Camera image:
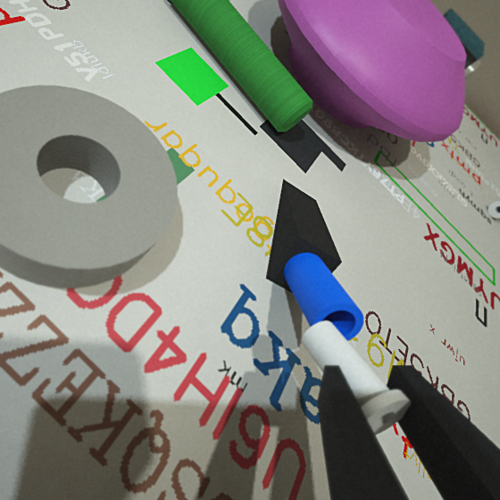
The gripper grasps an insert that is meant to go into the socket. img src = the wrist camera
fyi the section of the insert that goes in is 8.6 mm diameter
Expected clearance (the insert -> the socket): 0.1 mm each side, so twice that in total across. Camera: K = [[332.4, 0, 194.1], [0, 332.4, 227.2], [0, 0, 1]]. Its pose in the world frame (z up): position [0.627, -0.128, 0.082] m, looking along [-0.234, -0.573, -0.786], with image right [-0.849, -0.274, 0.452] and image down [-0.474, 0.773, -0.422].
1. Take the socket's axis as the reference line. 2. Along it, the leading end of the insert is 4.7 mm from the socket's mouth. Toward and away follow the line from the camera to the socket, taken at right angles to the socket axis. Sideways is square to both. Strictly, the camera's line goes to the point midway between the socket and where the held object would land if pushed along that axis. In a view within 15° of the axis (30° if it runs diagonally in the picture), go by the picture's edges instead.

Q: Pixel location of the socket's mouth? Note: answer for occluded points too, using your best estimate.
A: [338, 324]
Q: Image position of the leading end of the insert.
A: [317, 334]
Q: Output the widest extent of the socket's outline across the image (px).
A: 36 px
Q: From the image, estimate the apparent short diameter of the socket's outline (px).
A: 26 px
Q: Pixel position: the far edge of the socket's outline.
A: [344, 335]
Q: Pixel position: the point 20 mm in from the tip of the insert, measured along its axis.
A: [381, 415]
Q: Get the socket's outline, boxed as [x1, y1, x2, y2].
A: [320, 310, 355, 338]
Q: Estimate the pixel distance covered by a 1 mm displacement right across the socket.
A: 4.1
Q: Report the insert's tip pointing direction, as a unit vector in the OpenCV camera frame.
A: [-0.31, -0.51, 0.80]
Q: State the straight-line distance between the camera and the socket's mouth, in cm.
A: 9.5 cm
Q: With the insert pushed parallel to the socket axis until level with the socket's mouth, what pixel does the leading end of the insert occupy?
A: [310, 321]
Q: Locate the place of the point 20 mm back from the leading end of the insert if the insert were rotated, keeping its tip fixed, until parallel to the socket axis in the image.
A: [357, 409]
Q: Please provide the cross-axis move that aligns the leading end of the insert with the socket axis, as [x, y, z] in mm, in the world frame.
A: [-6.8, -1.6, 2.3]
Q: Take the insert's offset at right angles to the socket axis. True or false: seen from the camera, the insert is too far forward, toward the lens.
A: True
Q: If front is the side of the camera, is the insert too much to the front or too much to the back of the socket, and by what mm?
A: Too much to the front, 5 mm.
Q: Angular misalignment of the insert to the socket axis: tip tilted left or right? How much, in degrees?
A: Left, 9°
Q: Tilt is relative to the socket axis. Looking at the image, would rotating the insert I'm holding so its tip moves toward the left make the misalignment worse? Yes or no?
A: Yes
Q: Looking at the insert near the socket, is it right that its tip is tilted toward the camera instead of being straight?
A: Yes
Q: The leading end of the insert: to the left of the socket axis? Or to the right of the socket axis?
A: Left
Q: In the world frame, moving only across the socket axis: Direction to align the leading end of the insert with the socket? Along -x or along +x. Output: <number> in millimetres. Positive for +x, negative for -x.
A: -7
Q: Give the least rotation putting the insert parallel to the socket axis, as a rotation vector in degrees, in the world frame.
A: [-1, 10, -15]
